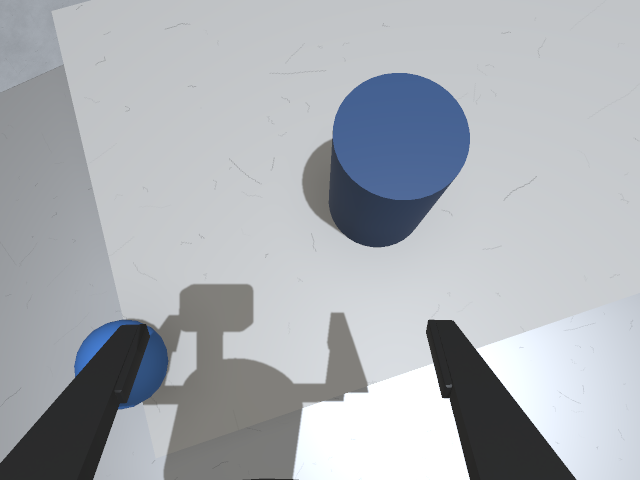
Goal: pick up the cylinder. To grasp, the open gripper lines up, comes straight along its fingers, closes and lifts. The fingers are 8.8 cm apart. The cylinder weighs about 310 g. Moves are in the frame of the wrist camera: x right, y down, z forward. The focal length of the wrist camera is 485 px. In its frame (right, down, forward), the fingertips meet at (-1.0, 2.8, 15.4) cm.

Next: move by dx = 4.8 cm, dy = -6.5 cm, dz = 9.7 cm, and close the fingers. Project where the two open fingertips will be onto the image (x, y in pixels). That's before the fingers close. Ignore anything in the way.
(308, 169) and (478, 167)

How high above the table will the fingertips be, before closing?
7.9 cm

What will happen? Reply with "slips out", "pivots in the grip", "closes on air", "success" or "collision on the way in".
success
